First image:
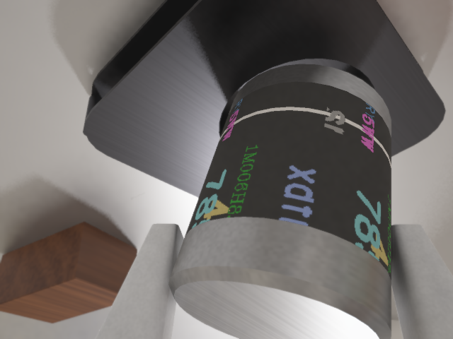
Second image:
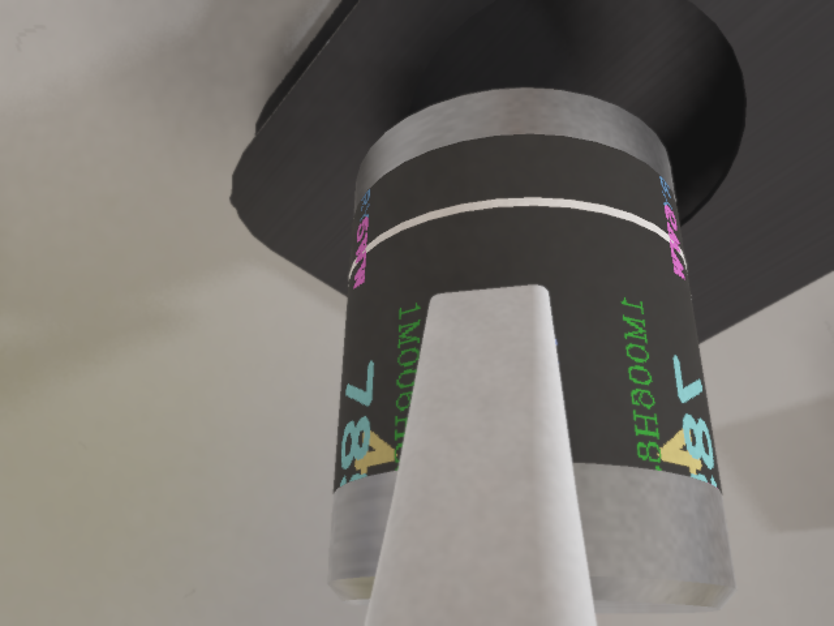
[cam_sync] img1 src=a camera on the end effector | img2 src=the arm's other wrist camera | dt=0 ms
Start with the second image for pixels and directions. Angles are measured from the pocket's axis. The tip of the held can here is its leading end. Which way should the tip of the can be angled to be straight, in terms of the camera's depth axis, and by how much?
Away from the camera, 20°

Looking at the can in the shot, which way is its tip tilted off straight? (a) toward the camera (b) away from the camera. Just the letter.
a

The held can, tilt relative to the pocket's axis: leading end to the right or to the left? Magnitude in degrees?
right, 1°

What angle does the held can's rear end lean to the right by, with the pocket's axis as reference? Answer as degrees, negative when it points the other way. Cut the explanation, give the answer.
-1
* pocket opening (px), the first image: (296, 124)
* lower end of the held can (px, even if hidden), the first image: (307, 124)
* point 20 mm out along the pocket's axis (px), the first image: (309, 168)
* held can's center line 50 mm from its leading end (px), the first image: (280, 270)
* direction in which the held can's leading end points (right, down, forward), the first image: [0.25, -0.78, 0.57]
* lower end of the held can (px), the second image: (508, 186)
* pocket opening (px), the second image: (569, 146)
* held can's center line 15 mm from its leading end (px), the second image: (511, 268)
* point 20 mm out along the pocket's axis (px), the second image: (580, 219)
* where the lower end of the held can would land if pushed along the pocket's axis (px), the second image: (507, 152)
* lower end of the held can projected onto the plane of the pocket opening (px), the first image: (300, 102)
